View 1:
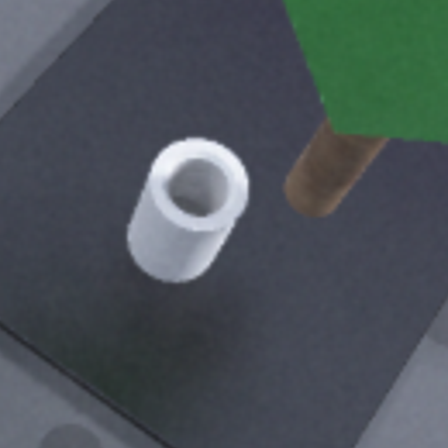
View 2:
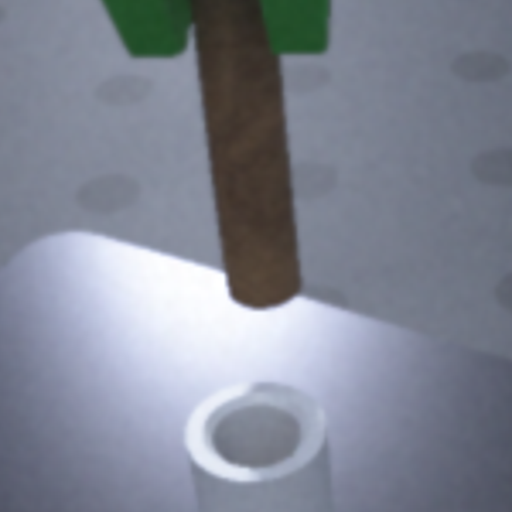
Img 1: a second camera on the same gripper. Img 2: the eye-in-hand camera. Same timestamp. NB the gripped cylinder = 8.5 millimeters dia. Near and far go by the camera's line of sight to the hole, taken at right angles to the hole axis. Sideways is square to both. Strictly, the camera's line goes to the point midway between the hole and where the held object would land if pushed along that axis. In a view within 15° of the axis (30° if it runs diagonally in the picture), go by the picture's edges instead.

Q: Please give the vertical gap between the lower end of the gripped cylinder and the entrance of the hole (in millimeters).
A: 7.2 mm
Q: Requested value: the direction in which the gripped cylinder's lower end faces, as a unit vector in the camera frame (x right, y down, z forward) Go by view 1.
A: [-0.37, 0.27, 0.89]
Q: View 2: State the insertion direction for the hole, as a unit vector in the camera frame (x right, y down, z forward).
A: [0.01, 0.81, 0.59]
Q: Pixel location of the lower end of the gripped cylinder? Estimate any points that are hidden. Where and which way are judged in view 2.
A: (264, 285)
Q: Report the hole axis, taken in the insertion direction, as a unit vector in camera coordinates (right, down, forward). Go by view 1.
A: [-0.37, 0.26, 0.89]
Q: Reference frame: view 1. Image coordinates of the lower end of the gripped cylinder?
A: (312, 190)
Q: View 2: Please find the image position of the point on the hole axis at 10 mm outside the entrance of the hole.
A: (246, 360)
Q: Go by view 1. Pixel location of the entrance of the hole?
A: (199, 184)
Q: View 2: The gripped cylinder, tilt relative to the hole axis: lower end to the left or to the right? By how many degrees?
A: 0 deg
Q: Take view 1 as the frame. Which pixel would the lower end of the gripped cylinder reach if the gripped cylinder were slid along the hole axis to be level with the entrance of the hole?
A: (298, 209)
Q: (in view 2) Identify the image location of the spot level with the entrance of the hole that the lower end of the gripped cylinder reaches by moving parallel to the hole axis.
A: (269, 333)
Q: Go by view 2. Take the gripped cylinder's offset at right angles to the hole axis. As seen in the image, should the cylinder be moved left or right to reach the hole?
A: Left
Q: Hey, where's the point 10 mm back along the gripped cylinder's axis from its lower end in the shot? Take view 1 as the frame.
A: (332, 161)
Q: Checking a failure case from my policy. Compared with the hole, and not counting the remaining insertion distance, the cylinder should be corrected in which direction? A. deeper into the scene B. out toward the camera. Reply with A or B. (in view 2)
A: B
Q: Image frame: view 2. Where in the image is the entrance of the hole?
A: (255, 429)
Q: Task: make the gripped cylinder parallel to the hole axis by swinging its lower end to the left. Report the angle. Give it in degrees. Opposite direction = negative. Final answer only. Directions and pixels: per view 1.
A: 0
